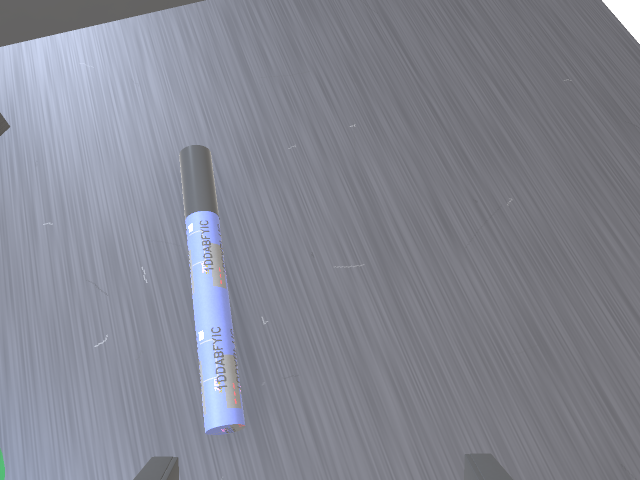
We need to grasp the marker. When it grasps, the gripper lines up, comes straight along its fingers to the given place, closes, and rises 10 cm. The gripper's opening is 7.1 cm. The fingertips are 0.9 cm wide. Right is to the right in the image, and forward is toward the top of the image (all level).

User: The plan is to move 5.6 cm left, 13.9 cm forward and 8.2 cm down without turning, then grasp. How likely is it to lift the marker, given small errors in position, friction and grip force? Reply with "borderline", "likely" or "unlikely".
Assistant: borderline

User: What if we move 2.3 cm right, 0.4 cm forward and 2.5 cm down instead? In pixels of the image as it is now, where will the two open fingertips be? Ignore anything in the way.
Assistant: [280, 470] and [524, 468]

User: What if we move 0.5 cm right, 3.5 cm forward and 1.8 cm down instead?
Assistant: [222, 358] and [454, 356]

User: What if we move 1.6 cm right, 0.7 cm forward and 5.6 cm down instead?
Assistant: [263, 473] and [471, 471]
